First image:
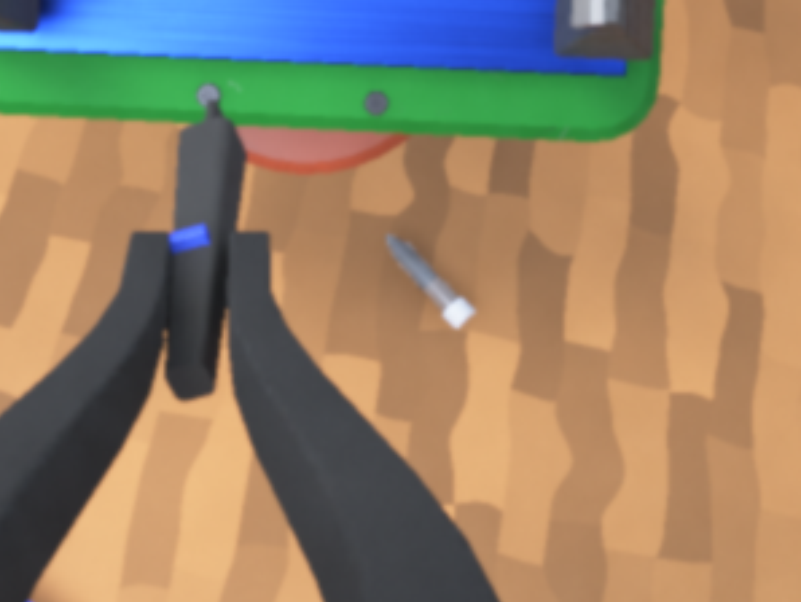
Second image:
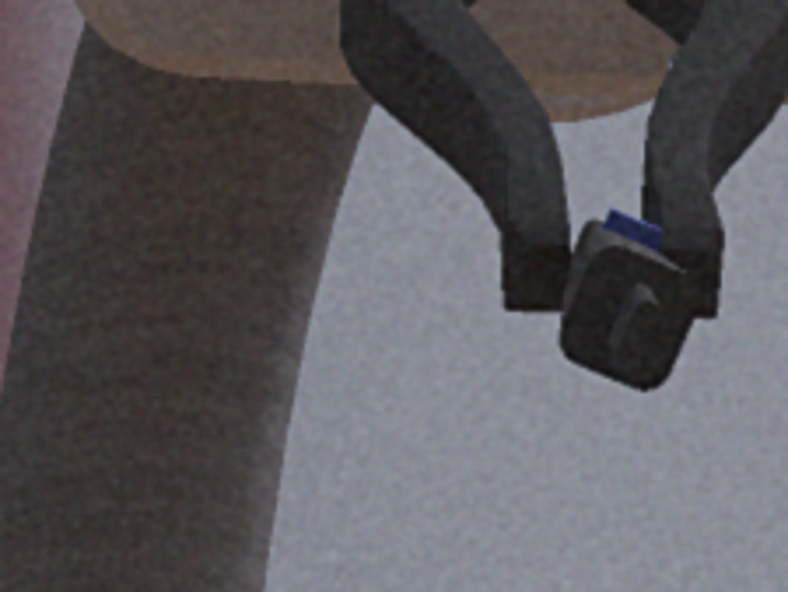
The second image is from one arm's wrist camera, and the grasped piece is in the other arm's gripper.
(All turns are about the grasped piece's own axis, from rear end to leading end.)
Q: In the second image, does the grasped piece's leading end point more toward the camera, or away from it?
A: toward

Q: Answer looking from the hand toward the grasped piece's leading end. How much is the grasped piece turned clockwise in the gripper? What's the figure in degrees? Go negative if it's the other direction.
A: -21

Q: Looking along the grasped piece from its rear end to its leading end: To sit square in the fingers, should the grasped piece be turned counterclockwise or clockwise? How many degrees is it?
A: clockwise, 21 degrees
